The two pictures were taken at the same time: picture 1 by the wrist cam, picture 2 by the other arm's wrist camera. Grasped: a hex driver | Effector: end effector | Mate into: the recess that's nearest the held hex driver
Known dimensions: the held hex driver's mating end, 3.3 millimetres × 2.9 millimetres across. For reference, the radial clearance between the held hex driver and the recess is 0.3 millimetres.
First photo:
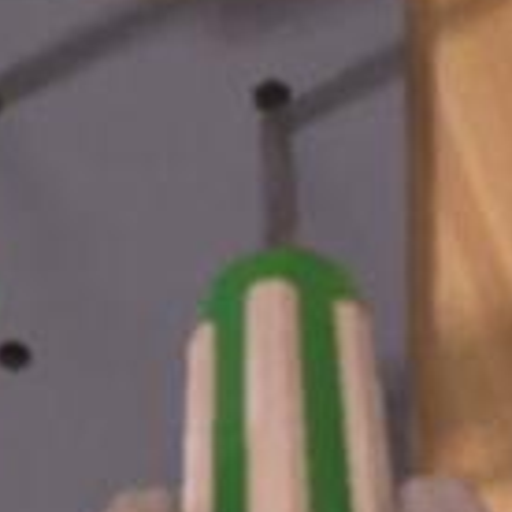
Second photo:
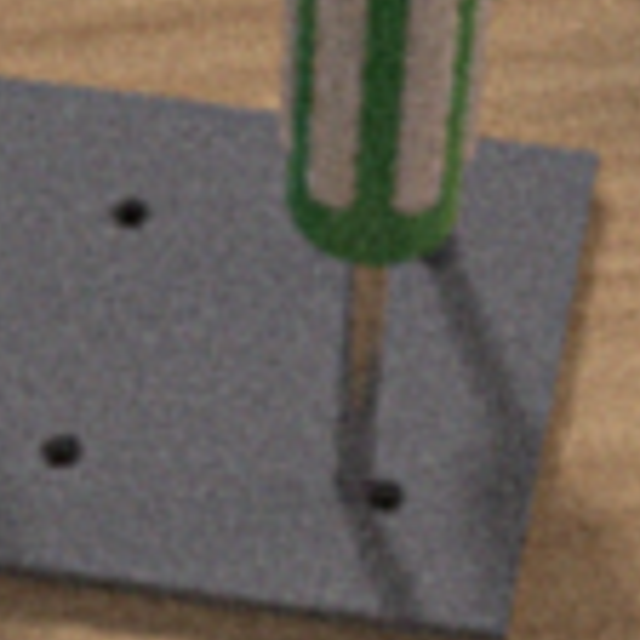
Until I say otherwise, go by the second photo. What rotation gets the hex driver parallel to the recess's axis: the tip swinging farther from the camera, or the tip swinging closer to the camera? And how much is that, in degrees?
4° closer
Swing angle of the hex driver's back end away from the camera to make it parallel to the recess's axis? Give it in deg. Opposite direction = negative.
4
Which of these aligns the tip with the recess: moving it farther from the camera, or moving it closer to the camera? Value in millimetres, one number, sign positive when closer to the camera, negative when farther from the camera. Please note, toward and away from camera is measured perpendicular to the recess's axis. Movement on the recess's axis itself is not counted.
0.5
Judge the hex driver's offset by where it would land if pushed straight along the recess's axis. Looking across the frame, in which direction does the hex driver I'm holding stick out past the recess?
To the left.
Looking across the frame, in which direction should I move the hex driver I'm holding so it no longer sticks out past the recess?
To the right.
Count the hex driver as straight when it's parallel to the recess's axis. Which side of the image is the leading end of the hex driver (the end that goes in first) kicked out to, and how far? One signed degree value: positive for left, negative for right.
3°
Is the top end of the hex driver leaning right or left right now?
Right
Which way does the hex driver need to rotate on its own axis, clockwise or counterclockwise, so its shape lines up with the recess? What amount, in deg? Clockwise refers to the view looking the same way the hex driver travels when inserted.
0°
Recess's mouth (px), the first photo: (272, 98)
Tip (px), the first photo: (274, 127)
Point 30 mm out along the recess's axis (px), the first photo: (256, 260)
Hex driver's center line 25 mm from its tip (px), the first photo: (279, 241)
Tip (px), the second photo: (351, 489)
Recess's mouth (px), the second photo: (384, 495)
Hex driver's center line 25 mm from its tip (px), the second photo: (364, 314)
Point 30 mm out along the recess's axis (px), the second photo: (380, 259)
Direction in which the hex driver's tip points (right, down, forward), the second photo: [-0.06, 0.49, 0.87]
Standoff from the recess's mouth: 0.3 mm
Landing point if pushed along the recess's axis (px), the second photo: (351, 491)
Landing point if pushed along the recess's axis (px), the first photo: (274, 125)
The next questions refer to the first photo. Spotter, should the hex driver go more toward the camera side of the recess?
Yes
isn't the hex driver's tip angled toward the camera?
no
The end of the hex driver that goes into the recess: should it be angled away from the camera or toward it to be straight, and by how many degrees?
Toward the camera, 4°
